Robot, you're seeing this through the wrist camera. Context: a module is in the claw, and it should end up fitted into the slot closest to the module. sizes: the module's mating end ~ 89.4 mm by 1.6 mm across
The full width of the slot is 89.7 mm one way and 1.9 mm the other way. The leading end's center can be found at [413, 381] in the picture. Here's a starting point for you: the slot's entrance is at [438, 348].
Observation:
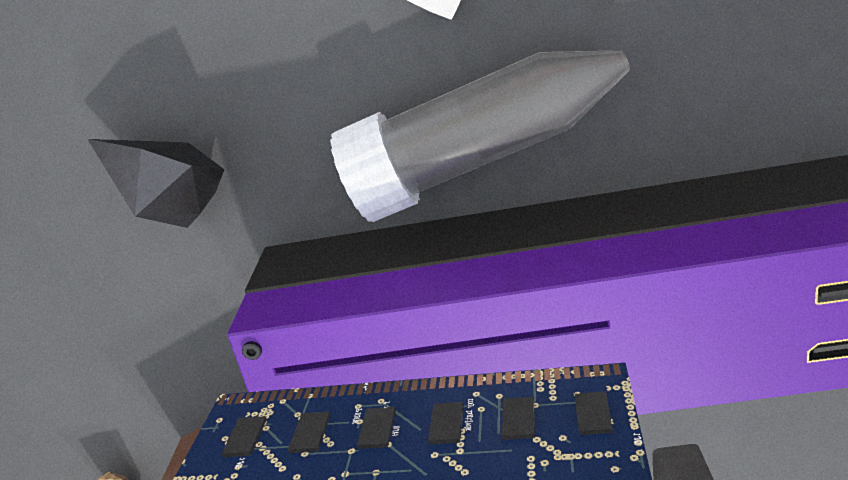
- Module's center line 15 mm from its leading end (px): [404, 429]
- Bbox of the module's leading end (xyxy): [229, 362, 614, 398]
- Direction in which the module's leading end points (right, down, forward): [0.10, -0.47, 0.88]
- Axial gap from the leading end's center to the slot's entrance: 32.2 mm
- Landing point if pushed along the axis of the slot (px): [417, 303]
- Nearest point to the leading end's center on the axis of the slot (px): [438, 431]

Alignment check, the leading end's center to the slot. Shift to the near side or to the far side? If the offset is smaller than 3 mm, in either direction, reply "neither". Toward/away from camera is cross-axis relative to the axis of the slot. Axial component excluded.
Far side

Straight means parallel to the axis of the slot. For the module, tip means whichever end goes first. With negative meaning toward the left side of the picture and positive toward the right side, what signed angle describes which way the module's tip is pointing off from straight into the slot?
+5.2°

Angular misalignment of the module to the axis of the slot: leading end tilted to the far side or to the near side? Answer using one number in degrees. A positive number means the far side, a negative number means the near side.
-1.4

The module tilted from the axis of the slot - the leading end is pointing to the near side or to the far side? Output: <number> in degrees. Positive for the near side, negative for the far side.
+1.4
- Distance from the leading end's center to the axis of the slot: 15.0 mm
